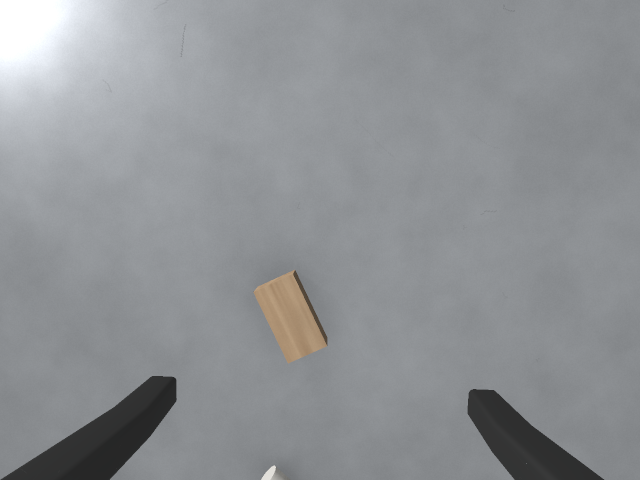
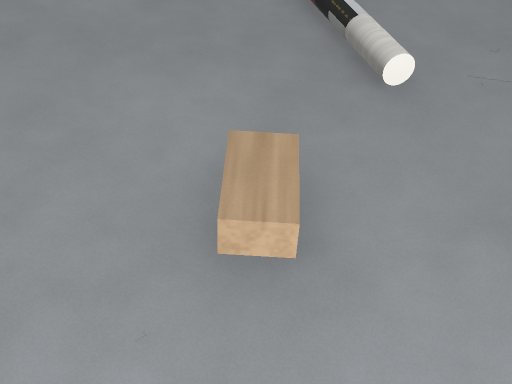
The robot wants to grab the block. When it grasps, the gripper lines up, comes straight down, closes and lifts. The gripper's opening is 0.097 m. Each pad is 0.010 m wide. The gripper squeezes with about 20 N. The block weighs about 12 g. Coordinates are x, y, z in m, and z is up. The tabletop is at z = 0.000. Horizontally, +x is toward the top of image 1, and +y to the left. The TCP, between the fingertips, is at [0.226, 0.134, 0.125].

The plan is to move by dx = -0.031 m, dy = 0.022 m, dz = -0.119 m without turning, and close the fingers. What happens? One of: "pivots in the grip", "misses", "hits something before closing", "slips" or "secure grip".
slips

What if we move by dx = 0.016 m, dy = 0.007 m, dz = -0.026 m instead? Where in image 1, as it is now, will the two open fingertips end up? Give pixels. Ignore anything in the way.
[181, 320] and [430, 330]

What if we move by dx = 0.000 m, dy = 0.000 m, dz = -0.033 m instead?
[204, 354] and [441, 364]

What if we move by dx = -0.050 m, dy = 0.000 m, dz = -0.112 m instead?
[244, 386] and [404, 393]

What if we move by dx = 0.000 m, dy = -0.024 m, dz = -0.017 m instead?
[256, 370] and [518, 381]

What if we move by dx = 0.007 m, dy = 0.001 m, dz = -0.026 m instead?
[197, 344] and [445, 354]

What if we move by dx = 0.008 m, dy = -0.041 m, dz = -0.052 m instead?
[307, 322] and [524, 331]
